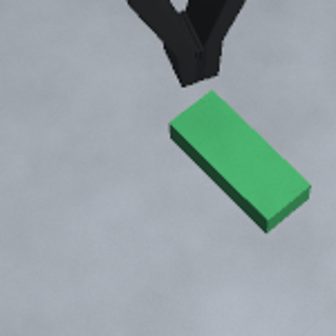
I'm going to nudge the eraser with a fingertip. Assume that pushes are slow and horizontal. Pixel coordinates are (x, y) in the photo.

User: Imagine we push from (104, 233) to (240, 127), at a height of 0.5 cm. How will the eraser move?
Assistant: It slides, and turns clockwise by about 45° (seen from above).
